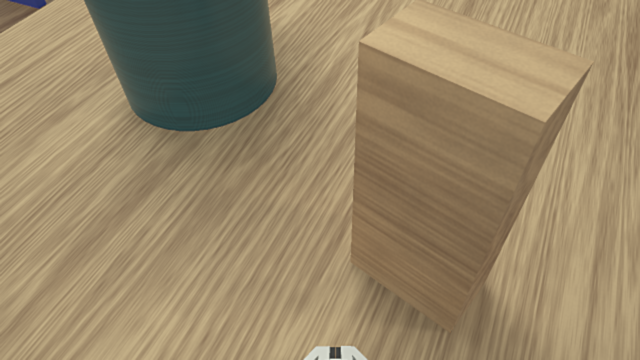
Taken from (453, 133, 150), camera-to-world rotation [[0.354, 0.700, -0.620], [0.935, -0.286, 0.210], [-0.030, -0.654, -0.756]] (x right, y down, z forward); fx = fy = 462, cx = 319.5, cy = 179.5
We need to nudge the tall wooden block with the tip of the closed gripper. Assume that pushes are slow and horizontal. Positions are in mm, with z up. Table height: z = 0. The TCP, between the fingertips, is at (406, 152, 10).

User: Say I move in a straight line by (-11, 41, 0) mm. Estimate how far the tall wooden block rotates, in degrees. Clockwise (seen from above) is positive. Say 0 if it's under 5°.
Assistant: -27
